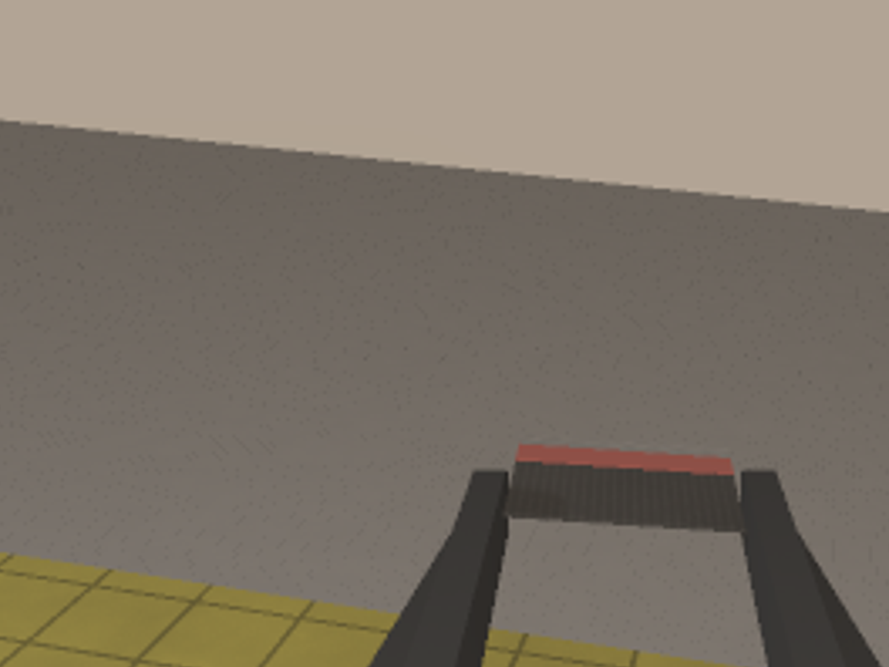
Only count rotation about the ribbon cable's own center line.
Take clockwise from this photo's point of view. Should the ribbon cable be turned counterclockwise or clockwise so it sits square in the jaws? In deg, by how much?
counterclockwise, 4°

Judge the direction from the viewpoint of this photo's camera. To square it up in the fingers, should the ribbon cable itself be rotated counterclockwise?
yes

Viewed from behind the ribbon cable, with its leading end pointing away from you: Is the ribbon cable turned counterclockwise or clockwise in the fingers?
clockwise
